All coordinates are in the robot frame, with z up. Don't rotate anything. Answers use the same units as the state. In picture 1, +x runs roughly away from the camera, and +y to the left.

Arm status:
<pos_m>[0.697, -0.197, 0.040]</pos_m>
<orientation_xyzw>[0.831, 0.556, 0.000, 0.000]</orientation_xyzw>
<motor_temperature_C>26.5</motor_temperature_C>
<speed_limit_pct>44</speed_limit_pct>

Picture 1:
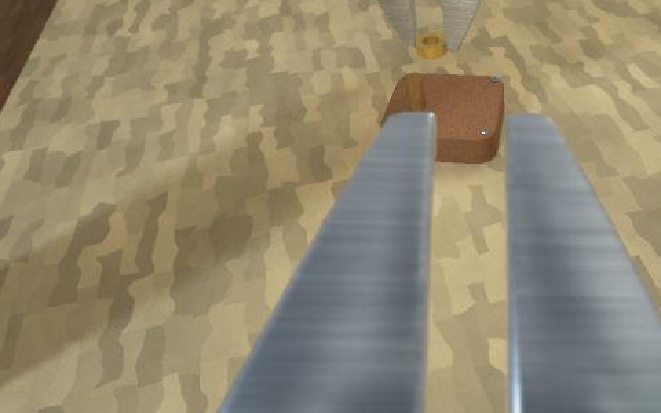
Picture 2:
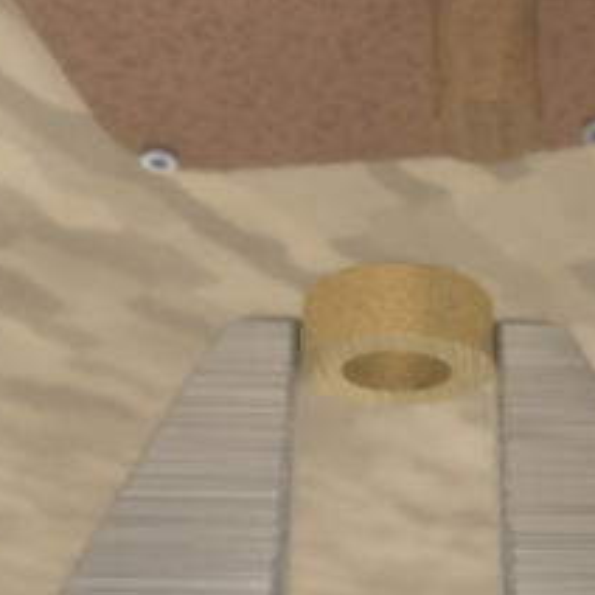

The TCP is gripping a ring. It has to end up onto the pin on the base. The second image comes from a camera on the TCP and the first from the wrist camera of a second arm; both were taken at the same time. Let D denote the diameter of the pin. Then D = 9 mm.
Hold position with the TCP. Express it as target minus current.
[0.000, 0.000, 0.000]

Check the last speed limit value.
44%
